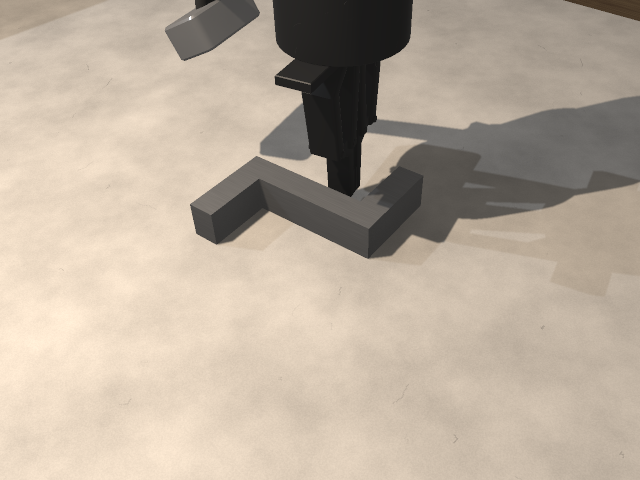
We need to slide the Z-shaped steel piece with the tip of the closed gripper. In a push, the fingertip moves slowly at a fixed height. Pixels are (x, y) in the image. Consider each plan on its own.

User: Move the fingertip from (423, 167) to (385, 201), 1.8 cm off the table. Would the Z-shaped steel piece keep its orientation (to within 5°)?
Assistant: No

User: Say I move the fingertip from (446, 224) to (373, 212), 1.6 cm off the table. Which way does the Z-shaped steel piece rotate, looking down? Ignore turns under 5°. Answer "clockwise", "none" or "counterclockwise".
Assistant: none
